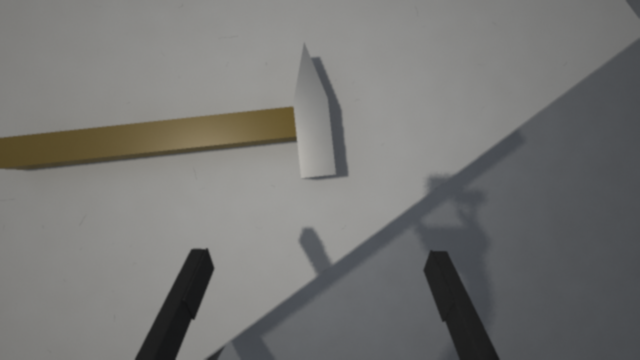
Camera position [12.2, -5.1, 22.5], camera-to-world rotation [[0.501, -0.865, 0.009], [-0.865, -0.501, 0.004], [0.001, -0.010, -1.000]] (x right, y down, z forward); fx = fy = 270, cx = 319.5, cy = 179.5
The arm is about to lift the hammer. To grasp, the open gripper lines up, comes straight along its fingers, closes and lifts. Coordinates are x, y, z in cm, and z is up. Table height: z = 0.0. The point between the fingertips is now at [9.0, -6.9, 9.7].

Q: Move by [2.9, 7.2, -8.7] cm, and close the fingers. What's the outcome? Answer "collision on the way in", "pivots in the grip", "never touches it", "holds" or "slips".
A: collision on the way in

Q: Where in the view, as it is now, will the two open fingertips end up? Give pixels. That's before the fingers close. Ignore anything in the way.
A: [196, 151] and [323, 152]

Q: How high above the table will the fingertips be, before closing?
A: 0.9 cm
